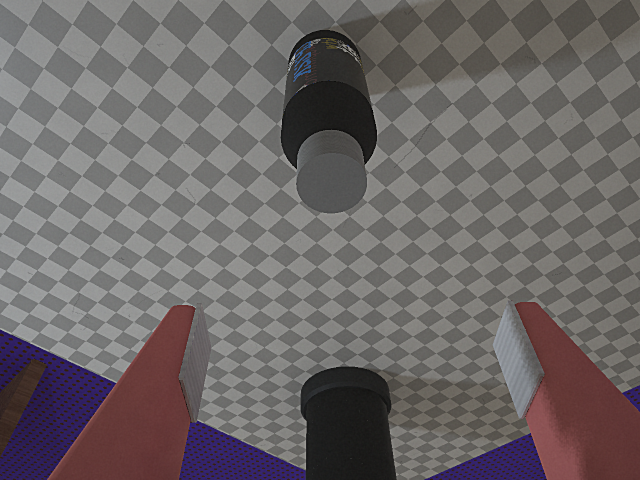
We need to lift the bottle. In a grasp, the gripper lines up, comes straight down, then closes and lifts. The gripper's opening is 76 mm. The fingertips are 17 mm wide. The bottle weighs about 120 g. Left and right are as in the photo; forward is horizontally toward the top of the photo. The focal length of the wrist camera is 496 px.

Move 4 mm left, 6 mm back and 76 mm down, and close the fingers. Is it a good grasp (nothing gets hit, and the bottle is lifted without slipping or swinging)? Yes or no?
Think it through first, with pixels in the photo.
Open fingertips: [230, 185] and [426, 184]
Their height above the table: 132 mm
Way in: clear.
Between the pads: nothing. They close 3 mm short of it.
Answer: No
